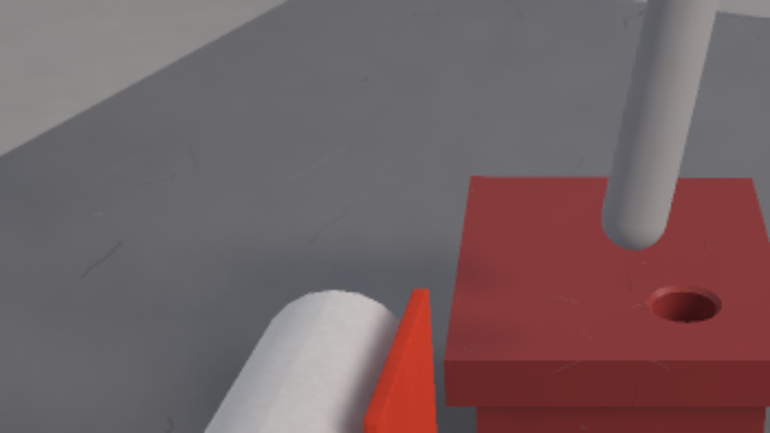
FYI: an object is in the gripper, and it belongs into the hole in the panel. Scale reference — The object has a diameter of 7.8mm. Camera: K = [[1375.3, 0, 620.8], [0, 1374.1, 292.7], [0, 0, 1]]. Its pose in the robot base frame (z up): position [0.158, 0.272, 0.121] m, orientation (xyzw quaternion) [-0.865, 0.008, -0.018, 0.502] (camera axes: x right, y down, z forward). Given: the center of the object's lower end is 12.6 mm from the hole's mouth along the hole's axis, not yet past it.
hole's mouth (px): [684, 303]
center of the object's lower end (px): [627, 247]
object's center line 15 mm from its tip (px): [654, 127]
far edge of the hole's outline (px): [684, 287]
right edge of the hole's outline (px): [716, 304]
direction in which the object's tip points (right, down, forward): [-0.21, 0.92, 0.34]
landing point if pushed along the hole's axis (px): [624, 337]
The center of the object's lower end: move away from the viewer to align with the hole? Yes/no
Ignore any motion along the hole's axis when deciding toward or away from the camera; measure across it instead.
yes
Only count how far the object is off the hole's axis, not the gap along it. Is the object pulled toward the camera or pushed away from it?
pulled
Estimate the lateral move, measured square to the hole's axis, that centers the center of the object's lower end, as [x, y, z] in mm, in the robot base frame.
[8.1, 8.5, 0.0]
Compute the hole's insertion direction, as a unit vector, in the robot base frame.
[0.00, 0.00, -1.00]
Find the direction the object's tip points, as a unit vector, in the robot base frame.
[-0.19, -0.15, -0.97]
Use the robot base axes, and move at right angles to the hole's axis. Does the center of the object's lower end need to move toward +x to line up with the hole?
yes
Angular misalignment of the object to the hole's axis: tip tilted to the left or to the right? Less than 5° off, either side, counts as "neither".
left
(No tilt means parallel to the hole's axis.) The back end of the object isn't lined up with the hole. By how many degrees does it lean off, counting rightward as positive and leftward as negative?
+10°
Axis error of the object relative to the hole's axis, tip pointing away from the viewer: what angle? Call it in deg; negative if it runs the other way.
-9
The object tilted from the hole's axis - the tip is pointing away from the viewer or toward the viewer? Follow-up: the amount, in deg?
toward, 9°
